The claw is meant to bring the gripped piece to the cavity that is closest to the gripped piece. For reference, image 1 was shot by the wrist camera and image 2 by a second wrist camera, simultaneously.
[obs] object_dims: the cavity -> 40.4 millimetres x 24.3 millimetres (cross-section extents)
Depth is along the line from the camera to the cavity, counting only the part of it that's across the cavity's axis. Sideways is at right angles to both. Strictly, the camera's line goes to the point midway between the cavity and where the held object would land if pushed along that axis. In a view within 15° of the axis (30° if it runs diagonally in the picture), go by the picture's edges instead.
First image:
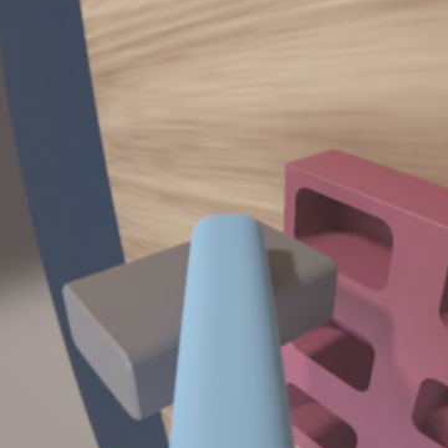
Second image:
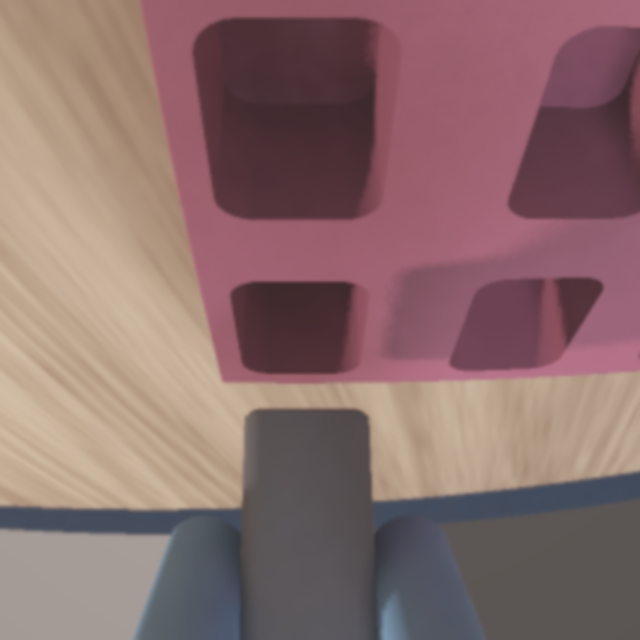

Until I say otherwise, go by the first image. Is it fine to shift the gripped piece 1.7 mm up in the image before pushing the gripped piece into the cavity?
Yes. It's already straight, so go ahead.
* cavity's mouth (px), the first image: (339, 237)
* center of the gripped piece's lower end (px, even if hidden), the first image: (290, 266)
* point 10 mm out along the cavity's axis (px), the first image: (317, 248)
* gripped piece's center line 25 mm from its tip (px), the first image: (220, 298)
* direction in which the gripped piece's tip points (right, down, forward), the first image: [0.79, -0.24, 0.56]
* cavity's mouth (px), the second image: (300, 333)
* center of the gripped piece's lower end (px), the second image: (307, 441)
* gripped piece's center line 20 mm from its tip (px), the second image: (307, 552)
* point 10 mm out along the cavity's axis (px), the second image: (300, 381)
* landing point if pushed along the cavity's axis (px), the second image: (306, 330)
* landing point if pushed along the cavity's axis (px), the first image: (341, 242)
